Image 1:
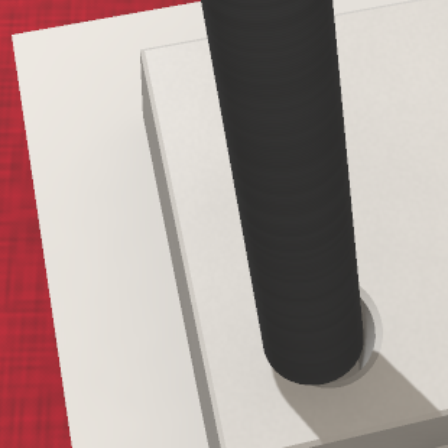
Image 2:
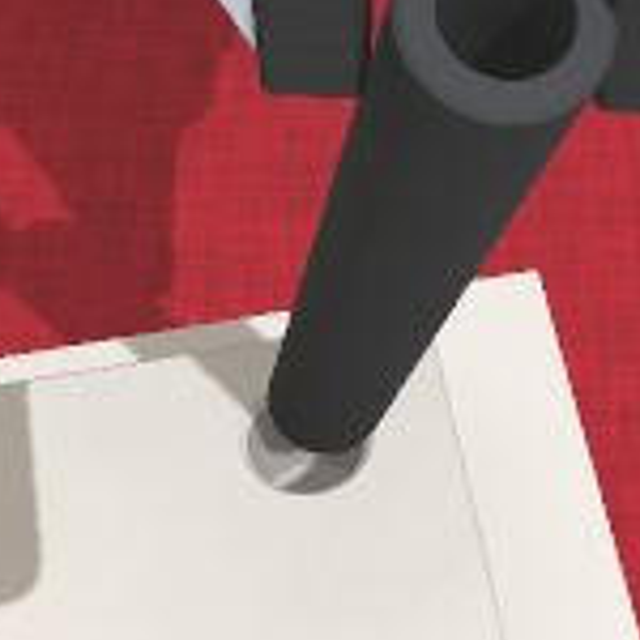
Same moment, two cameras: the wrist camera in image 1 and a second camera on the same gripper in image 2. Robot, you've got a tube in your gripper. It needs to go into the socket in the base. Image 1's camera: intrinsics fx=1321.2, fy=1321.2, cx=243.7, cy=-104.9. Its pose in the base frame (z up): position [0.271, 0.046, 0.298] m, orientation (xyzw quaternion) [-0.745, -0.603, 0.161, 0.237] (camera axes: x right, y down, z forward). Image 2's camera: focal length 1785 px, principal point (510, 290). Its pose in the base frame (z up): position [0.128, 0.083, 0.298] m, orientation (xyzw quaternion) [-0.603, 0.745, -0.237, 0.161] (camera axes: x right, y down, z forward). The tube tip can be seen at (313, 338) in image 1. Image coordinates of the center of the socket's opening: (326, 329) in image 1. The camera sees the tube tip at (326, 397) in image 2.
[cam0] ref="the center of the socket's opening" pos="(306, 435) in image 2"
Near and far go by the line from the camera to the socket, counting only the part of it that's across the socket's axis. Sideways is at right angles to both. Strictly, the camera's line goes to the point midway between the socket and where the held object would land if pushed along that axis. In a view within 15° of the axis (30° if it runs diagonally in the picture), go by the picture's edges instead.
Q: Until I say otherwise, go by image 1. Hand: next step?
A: Tilt the tube's top 14° right and 13° towards the camera, pivoting on its leading end. Move the tube 1 mm right and 3 mm away from the camera. Then guide it straight in.
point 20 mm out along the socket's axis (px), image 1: (342, 285)
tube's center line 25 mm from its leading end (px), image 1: (297, 222)
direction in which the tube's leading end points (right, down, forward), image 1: [0.11, 0.77, 0.63]
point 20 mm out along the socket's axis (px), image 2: (297, 345)
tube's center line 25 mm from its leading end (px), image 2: (350, 345)
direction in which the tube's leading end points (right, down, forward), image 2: [-0.19, 0.26, 0.95]
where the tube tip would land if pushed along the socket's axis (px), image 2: (327, 417)
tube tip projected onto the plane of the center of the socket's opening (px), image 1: (310, 347)
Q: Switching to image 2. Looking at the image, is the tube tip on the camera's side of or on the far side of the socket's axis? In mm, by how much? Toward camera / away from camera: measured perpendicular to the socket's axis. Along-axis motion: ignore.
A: 2 mm to the far side
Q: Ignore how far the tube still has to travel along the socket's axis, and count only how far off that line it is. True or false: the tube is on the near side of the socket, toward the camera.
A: False
